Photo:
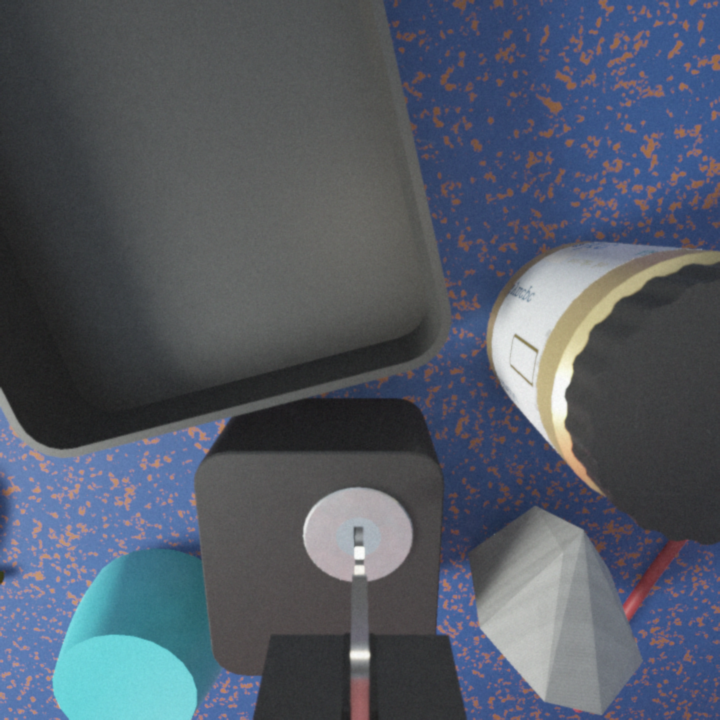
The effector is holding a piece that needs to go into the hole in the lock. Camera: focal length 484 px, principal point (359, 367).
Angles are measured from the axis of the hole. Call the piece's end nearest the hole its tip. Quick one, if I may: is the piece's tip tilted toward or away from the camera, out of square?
Toward

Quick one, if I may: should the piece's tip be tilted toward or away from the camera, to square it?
Away

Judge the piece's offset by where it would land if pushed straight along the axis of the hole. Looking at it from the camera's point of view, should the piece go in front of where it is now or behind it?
behind

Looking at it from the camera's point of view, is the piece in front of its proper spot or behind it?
front

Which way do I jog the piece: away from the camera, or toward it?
away
